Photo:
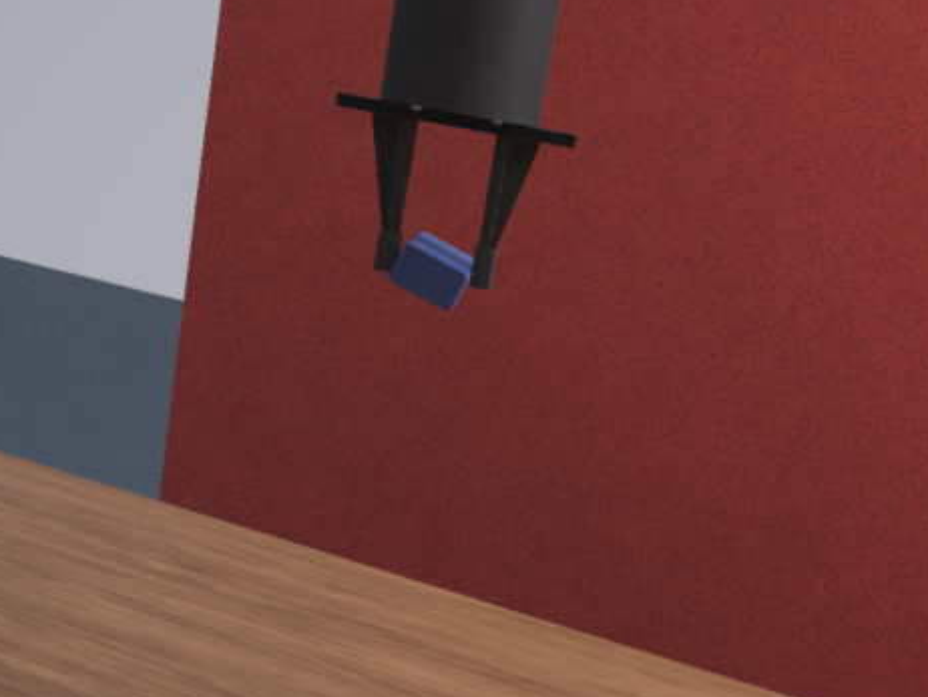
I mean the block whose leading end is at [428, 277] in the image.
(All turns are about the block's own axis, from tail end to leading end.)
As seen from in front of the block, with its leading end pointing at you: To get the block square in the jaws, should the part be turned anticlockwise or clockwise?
anticlockwise
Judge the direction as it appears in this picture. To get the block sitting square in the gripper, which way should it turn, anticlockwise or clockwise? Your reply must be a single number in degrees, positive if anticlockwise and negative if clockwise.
+19
